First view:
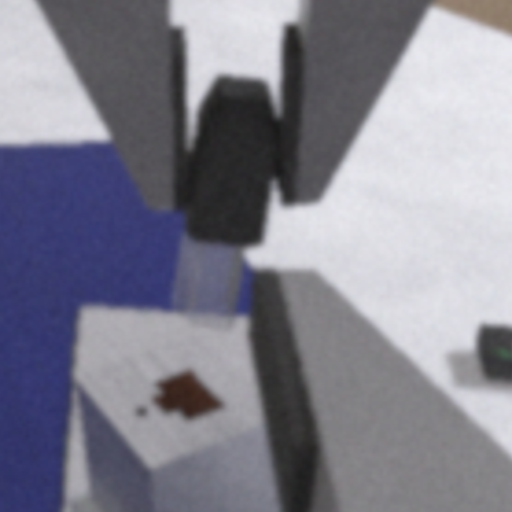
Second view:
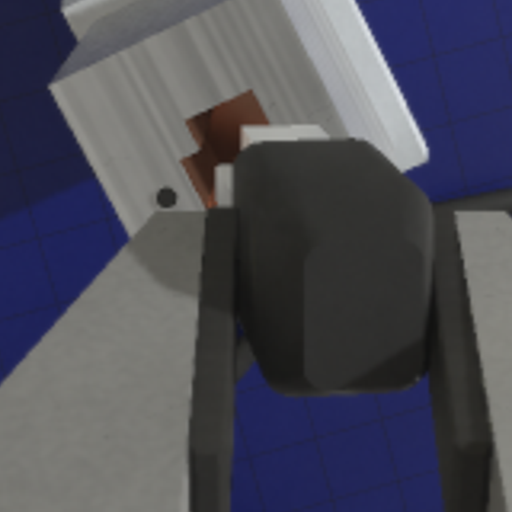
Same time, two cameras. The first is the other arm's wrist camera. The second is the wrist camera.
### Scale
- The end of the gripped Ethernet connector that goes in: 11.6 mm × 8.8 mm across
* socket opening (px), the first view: [188, 394]
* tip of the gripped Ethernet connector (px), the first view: [208, 312]
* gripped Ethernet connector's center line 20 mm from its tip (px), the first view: [227, 196]
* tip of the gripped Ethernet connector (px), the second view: [279, 191]
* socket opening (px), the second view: [246, 160]
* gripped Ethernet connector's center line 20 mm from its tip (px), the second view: [318, 248]
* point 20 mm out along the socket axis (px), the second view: [229, 231]
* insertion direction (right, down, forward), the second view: [0.05, -0.26, 0.96]
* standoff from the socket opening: 14.7 mm
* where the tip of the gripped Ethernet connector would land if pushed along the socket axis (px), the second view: [287, 142]
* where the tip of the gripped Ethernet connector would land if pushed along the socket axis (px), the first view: [212, 386]

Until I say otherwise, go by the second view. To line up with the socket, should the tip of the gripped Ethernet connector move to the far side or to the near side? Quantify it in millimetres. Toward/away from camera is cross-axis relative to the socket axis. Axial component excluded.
2.6 mm to the far side

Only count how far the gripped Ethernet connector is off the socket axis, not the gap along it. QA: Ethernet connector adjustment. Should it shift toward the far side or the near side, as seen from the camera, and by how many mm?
Far side, 2.6 mm

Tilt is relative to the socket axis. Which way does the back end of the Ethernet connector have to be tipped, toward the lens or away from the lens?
Away from the lens

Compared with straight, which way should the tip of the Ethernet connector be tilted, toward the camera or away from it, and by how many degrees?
Toward the camera, 8°

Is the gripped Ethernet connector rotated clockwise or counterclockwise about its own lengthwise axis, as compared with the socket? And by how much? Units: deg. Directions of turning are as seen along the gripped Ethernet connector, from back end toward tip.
26° clockwise

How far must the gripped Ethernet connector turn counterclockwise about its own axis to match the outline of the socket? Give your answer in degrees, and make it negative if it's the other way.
26

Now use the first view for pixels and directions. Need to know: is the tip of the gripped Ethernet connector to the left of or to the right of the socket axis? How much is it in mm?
3.9 mm right

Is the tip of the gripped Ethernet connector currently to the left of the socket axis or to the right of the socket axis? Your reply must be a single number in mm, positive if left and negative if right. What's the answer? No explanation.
-3.9

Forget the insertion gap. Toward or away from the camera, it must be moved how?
Toward the camera

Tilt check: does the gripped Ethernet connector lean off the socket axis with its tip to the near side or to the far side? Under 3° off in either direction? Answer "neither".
near side
